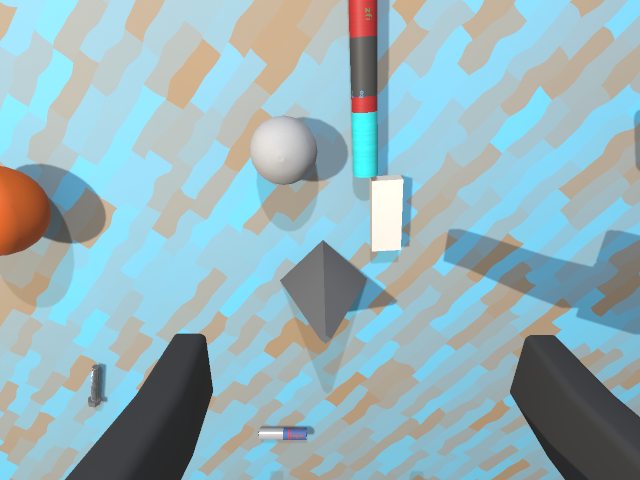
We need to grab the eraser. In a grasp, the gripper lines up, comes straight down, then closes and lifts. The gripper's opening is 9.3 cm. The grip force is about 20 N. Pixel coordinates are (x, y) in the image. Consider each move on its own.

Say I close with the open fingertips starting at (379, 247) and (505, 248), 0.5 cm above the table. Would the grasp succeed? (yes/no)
no

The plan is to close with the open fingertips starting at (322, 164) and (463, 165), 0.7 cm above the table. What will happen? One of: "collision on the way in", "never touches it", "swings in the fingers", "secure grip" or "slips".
collision on the way in

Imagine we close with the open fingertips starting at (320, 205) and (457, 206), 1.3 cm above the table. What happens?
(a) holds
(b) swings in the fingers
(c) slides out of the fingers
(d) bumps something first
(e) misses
e

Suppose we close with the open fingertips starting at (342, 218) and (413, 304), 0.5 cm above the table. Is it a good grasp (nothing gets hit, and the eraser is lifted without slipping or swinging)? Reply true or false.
false
